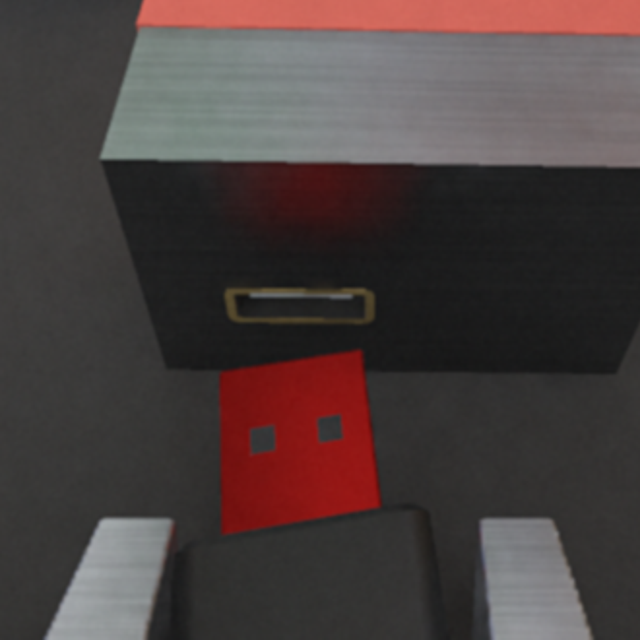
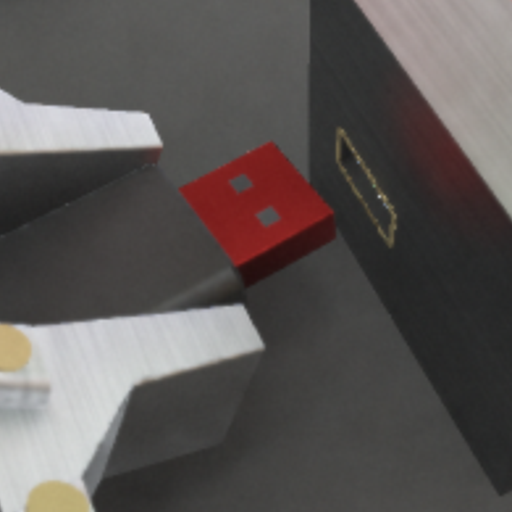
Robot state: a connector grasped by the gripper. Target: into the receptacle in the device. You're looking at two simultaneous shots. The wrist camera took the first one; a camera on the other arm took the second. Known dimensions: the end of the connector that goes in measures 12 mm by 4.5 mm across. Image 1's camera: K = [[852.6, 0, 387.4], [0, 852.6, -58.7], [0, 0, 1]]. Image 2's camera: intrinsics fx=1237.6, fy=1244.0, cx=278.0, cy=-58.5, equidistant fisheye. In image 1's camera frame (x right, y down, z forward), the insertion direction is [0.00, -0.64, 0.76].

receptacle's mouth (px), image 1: [300, 306]
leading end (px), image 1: [293, 368]
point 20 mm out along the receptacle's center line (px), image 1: [280, 562]
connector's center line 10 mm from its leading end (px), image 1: [302, 504]
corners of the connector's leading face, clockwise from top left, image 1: [218, 370], [362, 347], [363, 366], [225, 388]
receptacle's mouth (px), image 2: [364, 186]
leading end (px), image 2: [304, 188]
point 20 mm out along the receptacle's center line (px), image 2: [187, 246]
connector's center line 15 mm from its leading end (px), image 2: [176, 256]
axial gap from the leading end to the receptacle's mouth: 7.0 mm
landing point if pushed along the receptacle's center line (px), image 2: [365, 167]
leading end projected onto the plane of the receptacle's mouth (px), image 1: [299, 289]

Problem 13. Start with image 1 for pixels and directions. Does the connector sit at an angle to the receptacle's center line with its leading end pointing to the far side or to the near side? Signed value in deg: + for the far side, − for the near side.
-4

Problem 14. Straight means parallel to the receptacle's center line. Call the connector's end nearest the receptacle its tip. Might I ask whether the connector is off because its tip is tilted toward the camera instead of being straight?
Yes

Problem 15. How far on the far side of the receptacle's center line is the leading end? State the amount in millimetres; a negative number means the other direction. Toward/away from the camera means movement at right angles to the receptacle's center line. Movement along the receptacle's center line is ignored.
-3.1

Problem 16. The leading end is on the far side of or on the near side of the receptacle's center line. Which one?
near side

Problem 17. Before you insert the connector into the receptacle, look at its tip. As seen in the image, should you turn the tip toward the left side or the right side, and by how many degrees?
The right side, 9 degrees

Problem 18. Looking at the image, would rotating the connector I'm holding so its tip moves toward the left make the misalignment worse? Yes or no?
Yes
